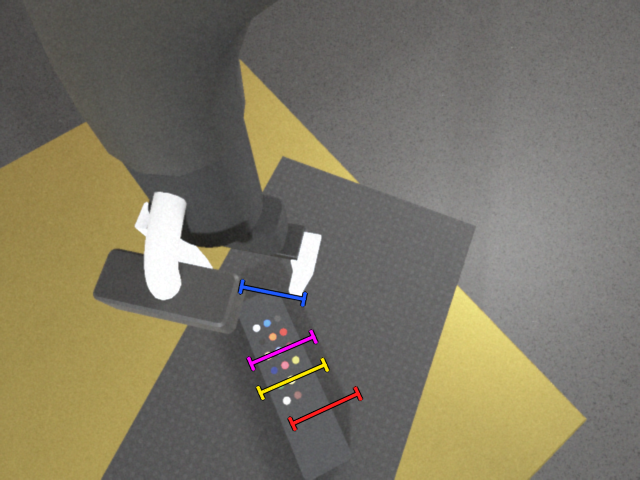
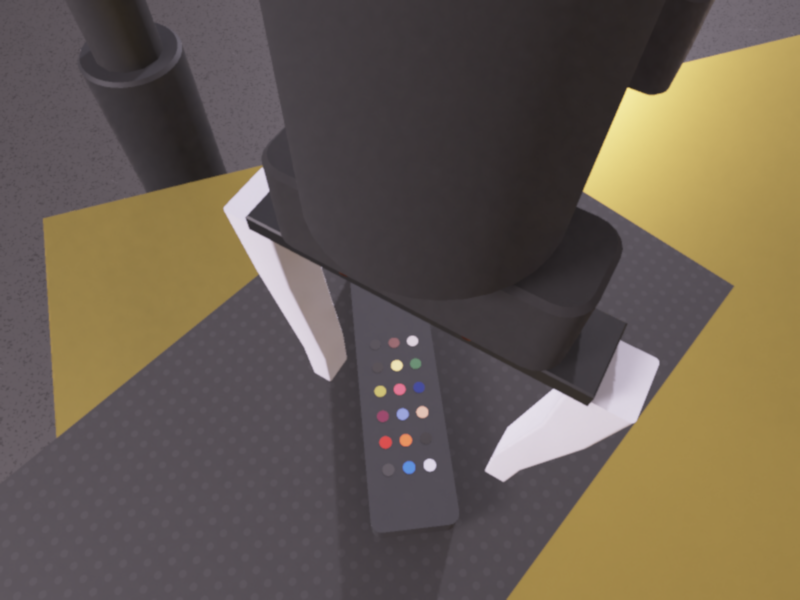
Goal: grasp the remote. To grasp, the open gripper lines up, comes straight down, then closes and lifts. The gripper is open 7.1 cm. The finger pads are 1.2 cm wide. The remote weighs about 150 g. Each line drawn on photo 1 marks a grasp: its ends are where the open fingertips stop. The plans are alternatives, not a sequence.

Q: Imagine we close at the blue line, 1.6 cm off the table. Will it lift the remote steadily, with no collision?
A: No.

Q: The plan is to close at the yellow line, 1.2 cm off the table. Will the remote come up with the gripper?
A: Yes.

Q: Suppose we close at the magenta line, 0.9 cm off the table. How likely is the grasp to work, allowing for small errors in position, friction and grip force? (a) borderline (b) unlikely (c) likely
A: c
